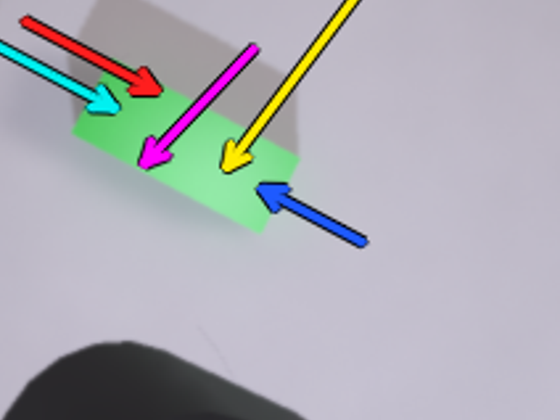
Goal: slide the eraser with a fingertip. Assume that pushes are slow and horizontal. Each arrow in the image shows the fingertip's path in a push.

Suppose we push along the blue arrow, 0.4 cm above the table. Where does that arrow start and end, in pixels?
From (362, 242) to (261, 188)

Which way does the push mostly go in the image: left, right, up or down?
left

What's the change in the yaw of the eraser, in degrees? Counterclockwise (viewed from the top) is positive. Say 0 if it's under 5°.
0
